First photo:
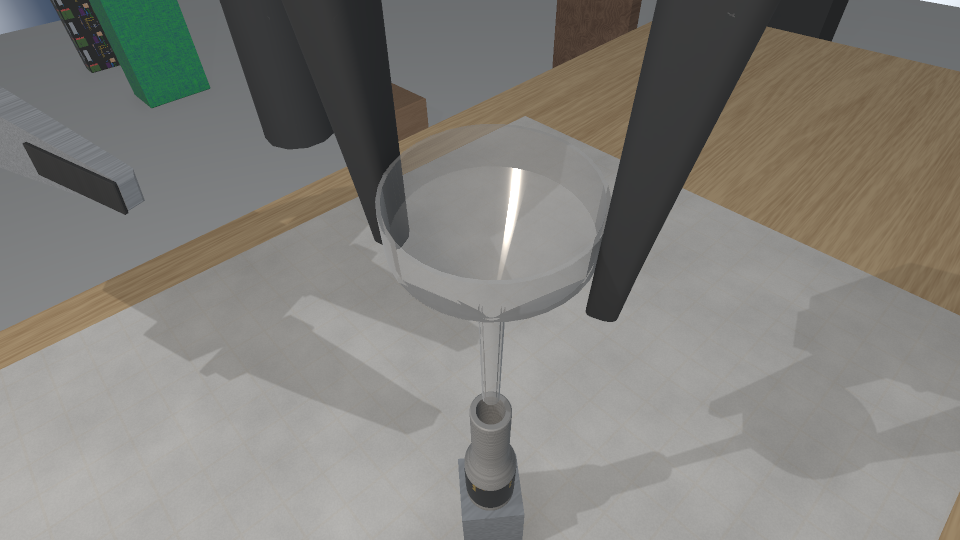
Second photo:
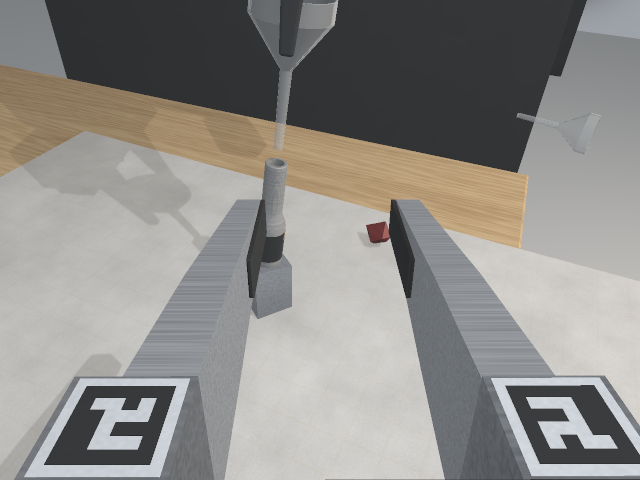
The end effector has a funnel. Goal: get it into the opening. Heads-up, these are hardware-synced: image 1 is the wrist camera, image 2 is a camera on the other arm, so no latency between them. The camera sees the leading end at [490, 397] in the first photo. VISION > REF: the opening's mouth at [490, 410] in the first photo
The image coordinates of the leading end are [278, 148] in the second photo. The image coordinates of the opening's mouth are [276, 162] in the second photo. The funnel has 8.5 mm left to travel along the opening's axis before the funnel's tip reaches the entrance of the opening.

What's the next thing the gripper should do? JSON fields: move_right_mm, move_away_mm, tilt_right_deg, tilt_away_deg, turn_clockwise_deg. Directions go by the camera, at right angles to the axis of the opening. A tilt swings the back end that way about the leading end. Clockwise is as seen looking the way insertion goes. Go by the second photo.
{"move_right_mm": 0.0, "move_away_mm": 0.0, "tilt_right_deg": 0, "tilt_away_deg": 0, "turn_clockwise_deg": 0}
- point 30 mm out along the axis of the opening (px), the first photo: [491, 358]
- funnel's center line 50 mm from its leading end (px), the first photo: [492, 288]
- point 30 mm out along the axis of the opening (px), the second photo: [281, 110]
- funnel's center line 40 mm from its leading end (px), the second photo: [285, 74]
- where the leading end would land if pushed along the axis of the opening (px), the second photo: [276, 162]
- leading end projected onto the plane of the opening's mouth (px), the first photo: [490, 410]
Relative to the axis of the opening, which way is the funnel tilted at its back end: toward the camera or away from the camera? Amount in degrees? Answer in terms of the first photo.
0°
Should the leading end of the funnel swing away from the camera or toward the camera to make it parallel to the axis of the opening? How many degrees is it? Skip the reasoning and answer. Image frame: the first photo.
0°
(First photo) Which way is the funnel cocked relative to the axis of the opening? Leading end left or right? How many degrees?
0°
